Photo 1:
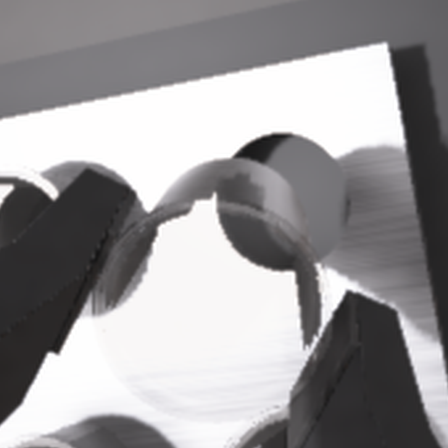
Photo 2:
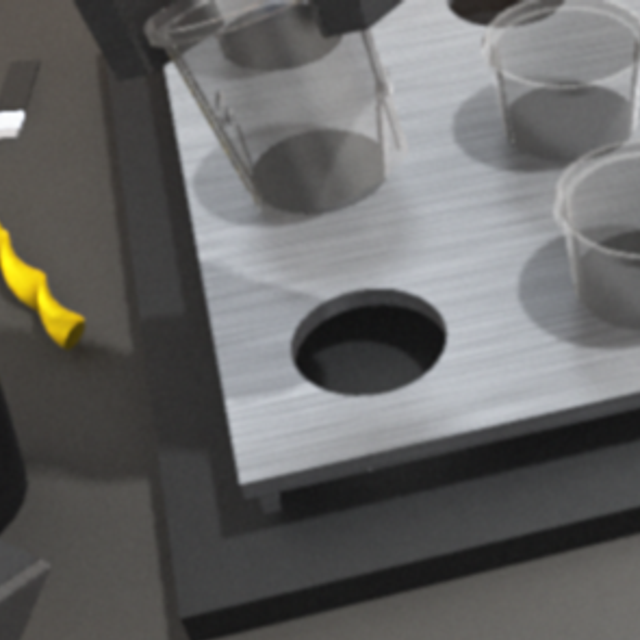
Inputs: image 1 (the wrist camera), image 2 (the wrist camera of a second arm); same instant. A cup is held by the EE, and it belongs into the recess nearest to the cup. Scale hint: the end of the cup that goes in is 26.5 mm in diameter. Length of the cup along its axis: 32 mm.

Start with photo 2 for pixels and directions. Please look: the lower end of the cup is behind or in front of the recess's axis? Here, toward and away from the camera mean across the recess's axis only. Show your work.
Photo 2: leading end at [332, 177], recess at [369, 340]
Photo 1: leading end at [230, 230], recess at [281, 201]
Let g be the gap along the axis, d the offset away from photo 2's camera, and s the offset to the right in photo 2
s ≈ -0.7 mm
In photo 2 it looks 27.1 mm out along the axis: 0.74 g + 0.67 d = 27.1
In photo 1 it looks 2.8 mm across the axis (down is positive): 0.99 d - 0.13 s = 2.8
Solving: g = 34.1 mm, d = 2.7 mm
=> behind
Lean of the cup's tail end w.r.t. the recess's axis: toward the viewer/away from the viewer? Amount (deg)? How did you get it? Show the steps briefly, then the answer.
If it were straight, the cup would be seen about 55° from end-on
It's seen about 73° from end-on
Its tail end leans 73 - 55 = 18° away from the viewer, so its leading end points toward the viewer
=> 18° away
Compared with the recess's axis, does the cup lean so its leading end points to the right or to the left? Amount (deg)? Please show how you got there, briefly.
Leading end at [332, 177]
20 mm back along its center line: [281, 59]
If it were straight, that would be at [310, 68]
The difference has a component of 27.8 px to the left
At about 6.54 px/mm, that's 27.8 / 6.54 = 4.3 mm
Its tail end leans asin(4.3 / 20) = 12° that way, so its leading end points to the right
=> 12° right
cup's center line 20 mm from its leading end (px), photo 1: [219, 280]
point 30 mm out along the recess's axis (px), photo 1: [232, 213]
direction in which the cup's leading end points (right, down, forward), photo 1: [0.00, -0.22, 0.98]
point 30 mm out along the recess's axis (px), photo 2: [342, 206]
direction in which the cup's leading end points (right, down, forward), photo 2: [0.31, 0.78, 0.55]
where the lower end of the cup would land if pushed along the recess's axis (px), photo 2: [363, 331]
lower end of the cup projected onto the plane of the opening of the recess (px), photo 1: [286, 214]
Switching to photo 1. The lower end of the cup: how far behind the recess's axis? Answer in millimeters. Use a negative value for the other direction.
-0.3
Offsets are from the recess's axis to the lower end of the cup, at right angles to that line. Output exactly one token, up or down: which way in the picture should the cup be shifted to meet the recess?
up
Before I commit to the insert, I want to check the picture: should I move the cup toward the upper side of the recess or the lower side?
Move it toward the upper side in the picture.
